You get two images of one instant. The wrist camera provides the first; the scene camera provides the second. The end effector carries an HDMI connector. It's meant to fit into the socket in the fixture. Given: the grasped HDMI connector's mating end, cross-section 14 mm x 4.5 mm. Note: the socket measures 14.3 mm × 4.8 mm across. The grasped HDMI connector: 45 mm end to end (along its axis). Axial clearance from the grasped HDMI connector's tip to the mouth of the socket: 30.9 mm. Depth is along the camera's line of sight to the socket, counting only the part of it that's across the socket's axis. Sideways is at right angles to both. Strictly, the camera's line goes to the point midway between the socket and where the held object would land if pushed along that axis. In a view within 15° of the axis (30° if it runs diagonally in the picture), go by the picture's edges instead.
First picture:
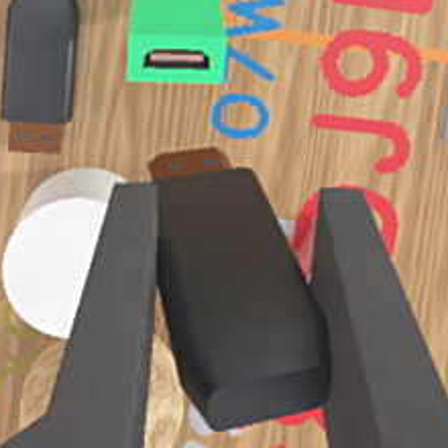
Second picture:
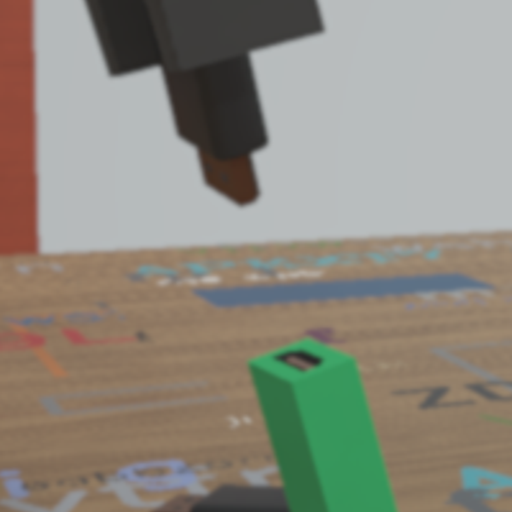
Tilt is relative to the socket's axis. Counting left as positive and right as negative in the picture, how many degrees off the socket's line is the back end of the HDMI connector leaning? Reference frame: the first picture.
-11°
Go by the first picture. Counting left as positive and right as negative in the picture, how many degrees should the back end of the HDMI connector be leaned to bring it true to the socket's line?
11°
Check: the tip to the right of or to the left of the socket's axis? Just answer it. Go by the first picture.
Right
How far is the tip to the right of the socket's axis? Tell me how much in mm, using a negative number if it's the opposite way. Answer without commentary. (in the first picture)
1
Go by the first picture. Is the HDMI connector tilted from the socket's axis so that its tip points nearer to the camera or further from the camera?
Nearer
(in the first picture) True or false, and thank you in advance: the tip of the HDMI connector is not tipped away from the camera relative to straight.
True
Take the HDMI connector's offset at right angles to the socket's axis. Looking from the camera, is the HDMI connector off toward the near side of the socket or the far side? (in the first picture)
Far side
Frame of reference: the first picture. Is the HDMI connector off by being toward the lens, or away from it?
Away from the lens, 3 mm.
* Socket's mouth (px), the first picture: (176, 59)
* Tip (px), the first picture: (186, 160)
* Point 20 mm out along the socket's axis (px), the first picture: (178, 109)
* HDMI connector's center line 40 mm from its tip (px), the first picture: (257, 361)
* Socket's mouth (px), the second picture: (300, 359)
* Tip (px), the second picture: (235, 192)
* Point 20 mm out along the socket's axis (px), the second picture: (268, 248)
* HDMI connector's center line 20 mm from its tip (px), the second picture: (208, 77)
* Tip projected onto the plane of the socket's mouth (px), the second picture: (285, 367)
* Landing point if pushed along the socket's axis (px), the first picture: (183, 72)
